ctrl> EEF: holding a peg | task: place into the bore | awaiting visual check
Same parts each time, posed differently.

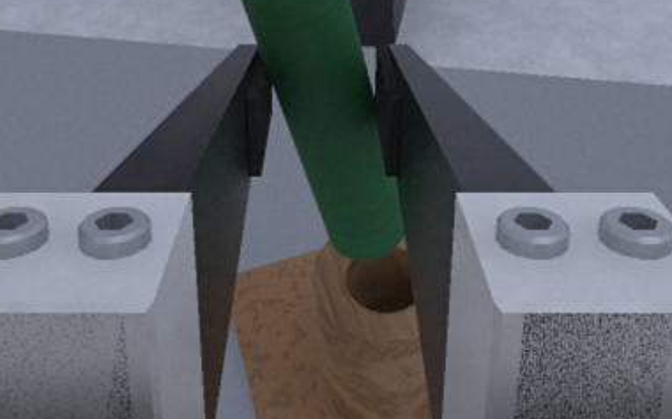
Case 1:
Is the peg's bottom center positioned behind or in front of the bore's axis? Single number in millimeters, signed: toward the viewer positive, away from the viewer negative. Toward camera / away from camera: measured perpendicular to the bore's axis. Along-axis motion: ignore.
+3
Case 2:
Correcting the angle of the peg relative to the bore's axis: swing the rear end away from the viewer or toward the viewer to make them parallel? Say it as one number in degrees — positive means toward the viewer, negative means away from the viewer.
0
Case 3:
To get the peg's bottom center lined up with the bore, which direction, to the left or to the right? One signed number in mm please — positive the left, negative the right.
-4
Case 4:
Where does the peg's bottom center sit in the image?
(367, 227)
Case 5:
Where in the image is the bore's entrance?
(385, 273)
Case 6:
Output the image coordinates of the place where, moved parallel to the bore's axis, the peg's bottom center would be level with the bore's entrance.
(370, 283)

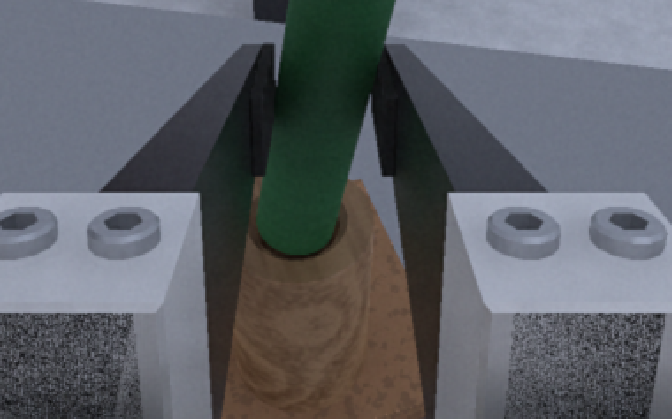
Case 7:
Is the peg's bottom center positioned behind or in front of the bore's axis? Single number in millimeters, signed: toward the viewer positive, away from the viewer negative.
+2
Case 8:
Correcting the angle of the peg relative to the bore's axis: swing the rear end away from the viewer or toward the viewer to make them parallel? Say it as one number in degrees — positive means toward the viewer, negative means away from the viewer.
-4
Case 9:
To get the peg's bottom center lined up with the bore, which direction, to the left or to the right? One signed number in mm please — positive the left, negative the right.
0
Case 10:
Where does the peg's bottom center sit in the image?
(295, 221)
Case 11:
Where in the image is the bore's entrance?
(296, 219)
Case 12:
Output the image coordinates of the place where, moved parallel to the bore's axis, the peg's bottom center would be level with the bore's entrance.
(295, 225)

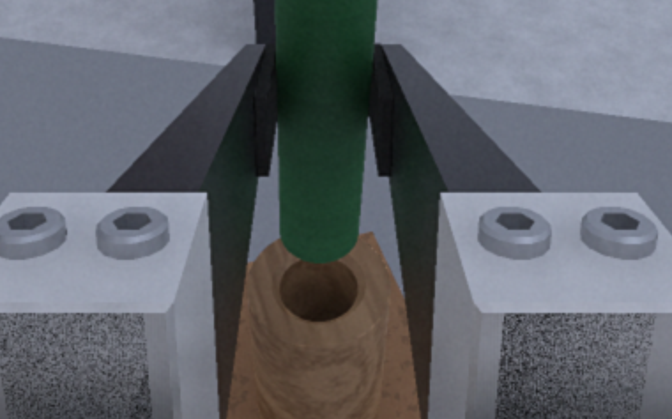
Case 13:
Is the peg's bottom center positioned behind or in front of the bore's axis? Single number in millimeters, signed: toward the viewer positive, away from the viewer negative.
+4
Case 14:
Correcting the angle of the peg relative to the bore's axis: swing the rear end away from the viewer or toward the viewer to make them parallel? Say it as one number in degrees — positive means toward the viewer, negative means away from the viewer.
-1
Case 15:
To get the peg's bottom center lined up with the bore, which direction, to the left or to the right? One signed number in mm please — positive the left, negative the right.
0
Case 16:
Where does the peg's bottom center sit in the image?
(319, 230)
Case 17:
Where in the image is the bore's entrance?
(318, 283)
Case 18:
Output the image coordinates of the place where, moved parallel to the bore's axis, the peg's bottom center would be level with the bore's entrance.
(319, 297)

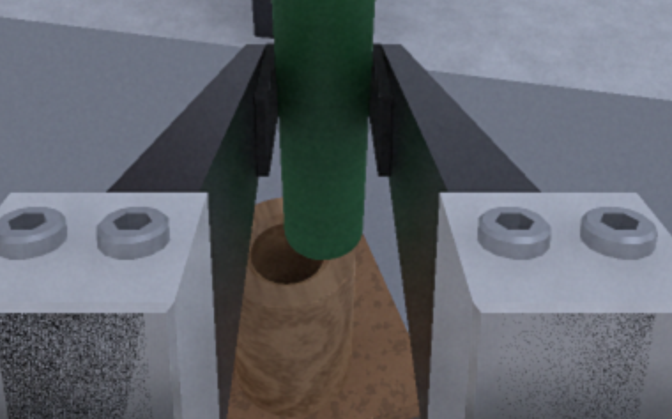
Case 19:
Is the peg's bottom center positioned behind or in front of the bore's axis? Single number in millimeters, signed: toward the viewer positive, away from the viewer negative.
+16
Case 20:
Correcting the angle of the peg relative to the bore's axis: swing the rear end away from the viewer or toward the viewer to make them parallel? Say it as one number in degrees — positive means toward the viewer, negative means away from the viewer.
-1
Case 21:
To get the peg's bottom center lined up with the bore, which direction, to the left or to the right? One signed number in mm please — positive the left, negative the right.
+10
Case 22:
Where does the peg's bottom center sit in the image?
(323, 227)
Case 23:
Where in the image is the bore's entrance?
(287, 248)
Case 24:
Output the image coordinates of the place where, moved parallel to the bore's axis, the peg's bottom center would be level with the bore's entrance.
(323, 296)
